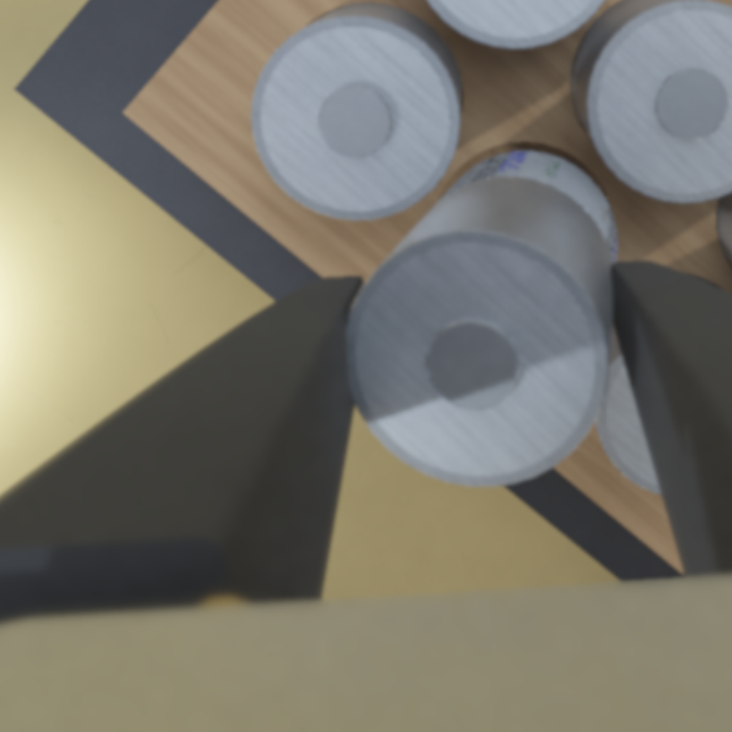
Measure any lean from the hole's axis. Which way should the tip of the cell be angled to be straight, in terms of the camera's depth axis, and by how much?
Toward the camera, 5°

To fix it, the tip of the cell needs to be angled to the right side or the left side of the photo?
It needs to be angled to the left side.

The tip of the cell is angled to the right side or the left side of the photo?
It is angled to the right side.
